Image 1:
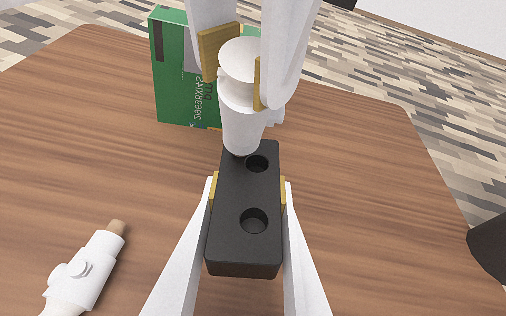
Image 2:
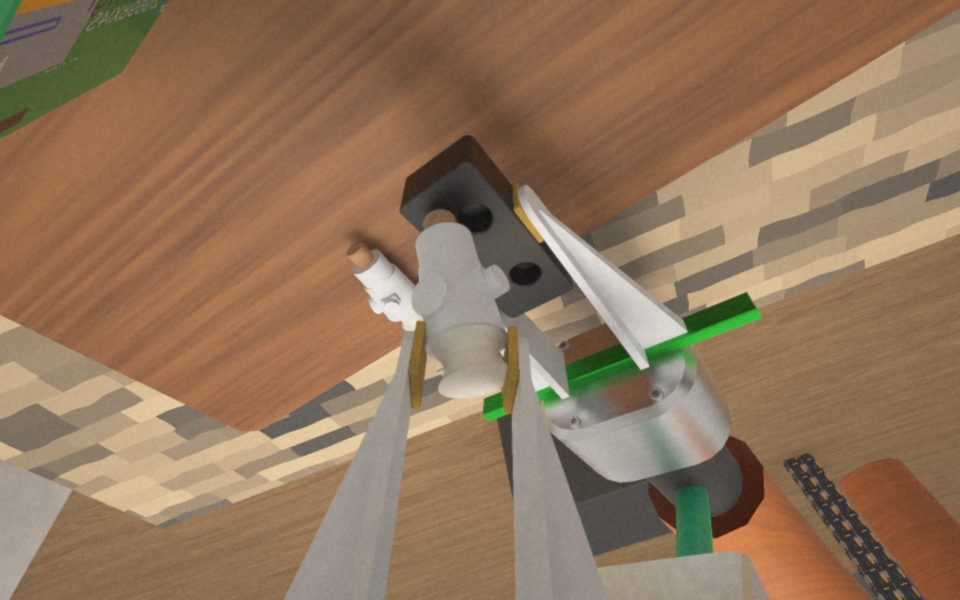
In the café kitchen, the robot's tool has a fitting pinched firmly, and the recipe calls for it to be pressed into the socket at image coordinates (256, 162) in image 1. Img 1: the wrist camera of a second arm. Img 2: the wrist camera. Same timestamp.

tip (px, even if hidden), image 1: (240, 148)
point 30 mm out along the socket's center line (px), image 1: (262, 107)
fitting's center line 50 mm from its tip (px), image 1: (251, 61)
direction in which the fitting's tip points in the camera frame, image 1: [-0.11, 0.44, 0.89]
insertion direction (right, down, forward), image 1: [-0.06, 0.66, 0.75]
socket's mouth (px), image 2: (474, 219)
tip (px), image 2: (438, 220)
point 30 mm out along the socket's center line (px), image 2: (475, 292)
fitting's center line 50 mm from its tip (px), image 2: (475, 377)
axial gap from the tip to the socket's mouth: 1.3 mm
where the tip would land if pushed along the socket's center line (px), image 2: (439, 218)
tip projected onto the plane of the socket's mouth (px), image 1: (240, 150)

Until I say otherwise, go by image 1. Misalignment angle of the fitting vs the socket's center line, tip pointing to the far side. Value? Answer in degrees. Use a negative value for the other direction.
15

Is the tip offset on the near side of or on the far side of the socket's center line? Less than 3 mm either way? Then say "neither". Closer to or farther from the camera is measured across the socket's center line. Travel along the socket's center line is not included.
far side

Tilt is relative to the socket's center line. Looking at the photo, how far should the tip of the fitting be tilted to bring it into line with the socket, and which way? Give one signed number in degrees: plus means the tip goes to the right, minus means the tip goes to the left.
3°

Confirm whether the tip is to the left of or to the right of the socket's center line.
left

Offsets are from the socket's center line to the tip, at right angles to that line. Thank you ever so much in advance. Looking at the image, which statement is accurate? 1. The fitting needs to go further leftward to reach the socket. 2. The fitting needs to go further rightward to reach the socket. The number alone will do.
2
